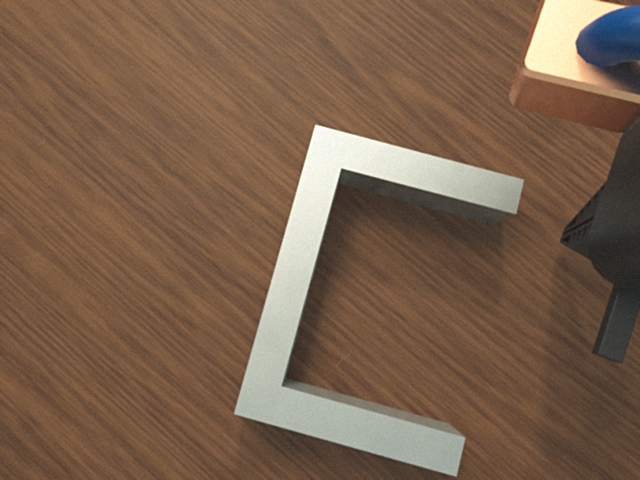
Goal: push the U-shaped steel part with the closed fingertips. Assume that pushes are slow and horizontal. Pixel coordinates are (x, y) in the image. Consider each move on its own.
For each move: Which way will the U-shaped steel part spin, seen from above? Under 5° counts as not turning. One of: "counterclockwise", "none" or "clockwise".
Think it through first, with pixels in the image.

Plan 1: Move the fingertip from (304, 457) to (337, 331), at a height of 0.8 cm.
Center of mass: (350, 286)
Looking along the push, its line passes 0.1 cm left of the center of mass.
That leaves almost no lever to turn it.
Answer: none

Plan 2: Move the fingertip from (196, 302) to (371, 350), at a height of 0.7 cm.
Center of mass: (350, 286)
Looking along the push, its line passes 3.0 cm right of the center of mass.
Pushing on the right turns it counterclockwise.
Answer: counterclockwise

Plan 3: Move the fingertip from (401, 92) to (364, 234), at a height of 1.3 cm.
Center of mass: (350, 286)
The line of the push goes through the center of mass.
That leaves almost no lever to turn it.
Answer: none
